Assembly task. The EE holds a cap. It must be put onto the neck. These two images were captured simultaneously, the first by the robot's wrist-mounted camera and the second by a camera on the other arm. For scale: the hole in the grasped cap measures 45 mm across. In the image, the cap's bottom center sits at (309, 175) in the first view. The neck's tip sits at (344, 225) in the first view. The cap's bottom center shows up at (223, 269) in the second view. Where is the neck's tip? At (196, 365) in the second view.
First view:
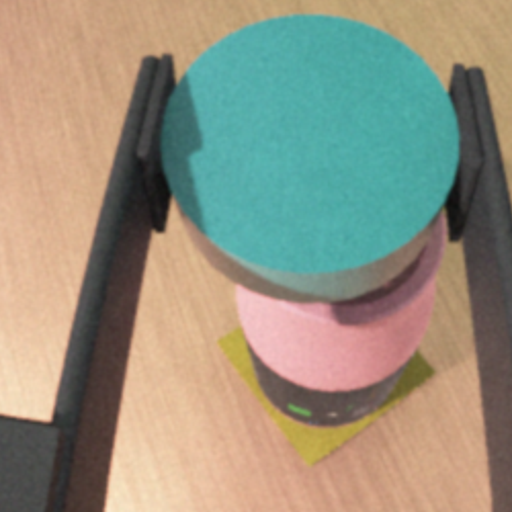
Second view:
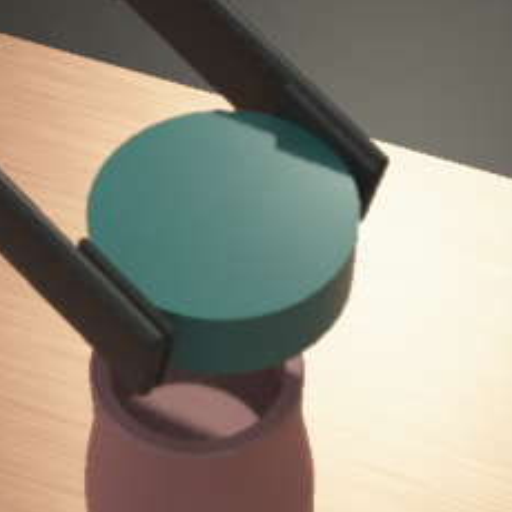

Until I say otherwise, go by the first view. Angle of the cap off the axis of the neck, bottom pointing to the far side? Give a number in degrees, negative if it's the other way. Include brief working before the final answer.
If it were straight, the cap would be seen about 27° from end-on
It's seen about 27° from end-on
Its tail end leans 27 - 27 = 0°
Final answer: 0

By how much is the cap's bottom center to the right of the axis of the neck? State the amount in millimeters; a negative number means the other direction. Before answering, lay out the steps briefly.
Bottom at (309, 175), neck at (344, 225)
Gap along the axis ≈ 23.3 mm
Pushed straight on, it lands at (308, 225)
Its miss has a component of 36.1 px left
Scale that way ≈ 4.74 px/mm
Offset = 36.1 / 4.74 = 7.6 mm
Final answer: -7.6
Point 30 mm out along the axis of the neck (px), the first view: (353, 157)
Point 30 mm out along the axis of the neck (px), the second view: (194, 269)
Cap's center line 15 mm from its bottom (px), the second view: (222, 214)
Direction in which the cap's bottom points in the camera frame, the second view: [0.00, 0.48, 0.88]
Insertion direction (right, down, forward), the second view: [0.00, 0.46, 0.89]
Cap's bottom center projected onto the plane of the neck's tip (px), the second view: (223, 343)
